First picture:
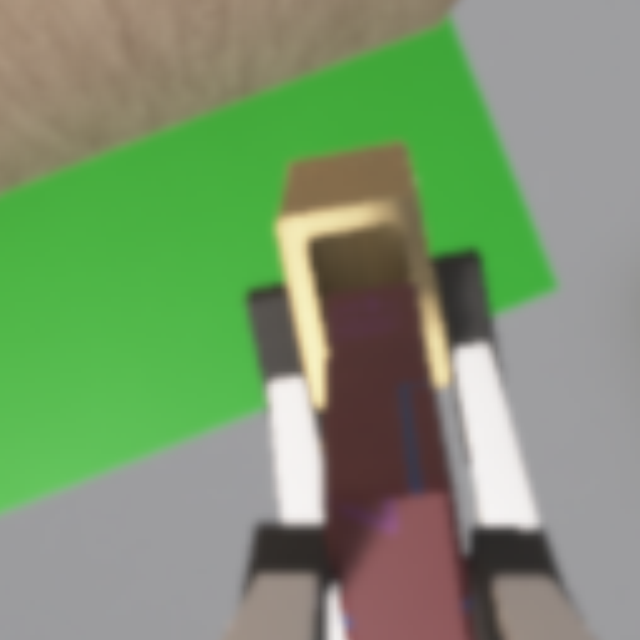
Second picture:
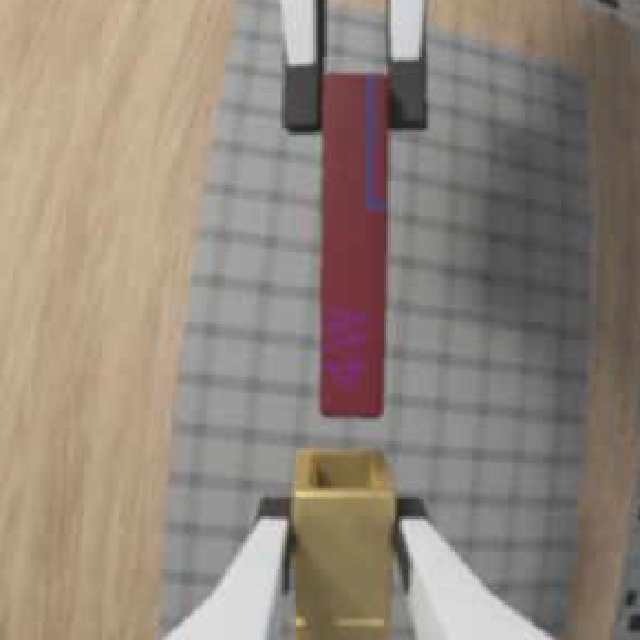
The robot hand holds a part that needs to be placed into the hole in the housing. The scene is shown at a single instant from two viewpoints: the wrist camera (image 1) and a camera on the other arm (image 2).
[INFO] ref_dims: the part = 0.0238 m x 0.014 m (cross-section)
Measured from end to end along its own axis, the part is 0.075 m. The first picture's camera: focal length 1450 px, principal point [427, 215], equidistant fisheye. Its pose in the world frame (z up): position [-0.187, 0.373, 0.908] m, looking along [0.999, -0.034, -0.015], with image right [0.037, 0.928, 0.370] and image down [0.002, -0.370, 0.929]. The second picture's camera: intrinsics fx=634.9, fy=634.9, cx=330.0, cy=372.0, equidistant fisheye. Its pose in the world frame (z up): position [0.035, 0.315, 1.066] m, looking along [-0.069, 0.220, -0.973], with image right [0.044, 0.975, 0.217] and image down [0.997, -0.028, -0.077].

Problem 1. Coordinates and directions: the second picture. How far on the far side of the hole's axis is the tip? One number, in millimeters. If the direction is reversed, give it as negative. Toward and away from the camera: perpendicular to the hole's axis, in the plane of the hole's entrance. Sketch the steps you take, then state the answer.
The second picture: tip at [350, 407], hole at [342, 469]
The first picture: tip at [381, 359], hole at [365, 303]
Let g be the gap along the axis, d the offset away from the second picture's camera, and s the offset to the right in the second picture
s ≈ 1.7 mm
In the second picture it looks 14.5 mm out along the axis: 0.95 g + 0.33 d = 14.5
In the first picture it looks 8.6 mm out along the axis: 0.29 g - 0.95 d - 0.08 s = 8.6
Solving: g = 16.7 mm, d = -4.1 mm
Answer: -4.1
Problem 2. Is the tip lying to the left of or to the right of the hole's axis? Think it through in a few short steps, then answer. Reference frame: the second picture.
Tip at [350, 407], hole at [342, 469]
Gap along the axis ≈ 16.7 mm
Pushed straight in, it lands at [349, 474]
Its miss has a component of 7.0 px right
Scale that way ≈ 4.12 px/mm
Offset = 7.0 / 4.12 = 1.7 mm
Answer: Right
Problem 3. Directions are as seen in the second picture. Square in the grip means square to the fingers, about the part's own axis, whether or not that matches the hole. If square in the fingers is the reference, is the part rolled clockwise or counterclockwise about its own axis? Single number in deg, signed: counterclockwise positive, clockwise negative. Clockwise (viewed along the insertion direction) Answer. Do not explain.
+10
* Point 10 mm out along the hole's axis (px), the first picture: [366, 322]
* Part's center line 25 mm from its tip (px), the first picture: [387, 419]
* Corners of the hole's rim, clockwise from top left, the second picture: [310, 453], [371, 453], [379, 488], [308, 487]
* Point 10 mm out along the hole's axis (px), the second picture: [343, 430]
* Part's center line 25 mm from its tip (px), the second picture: [352, 299]
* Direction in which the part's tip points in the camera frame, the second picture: [-0.01, 0.98, 0.18]
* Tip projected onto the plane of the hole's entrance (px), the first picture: [379, 325]
